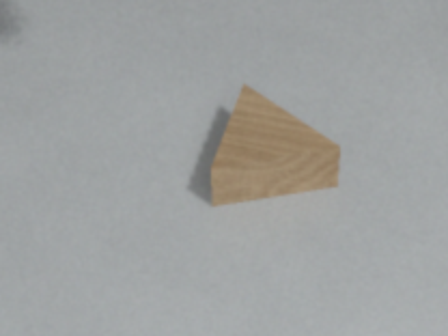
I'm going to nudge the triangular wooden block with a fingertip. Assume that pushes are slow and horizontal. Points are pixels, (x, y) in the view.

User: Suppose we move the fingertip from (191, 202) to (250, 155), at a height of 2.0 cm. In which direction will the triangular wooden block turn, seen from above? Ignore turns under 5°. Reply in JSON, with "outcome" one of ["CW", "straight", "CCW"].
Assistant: {"outcome": "CW"}
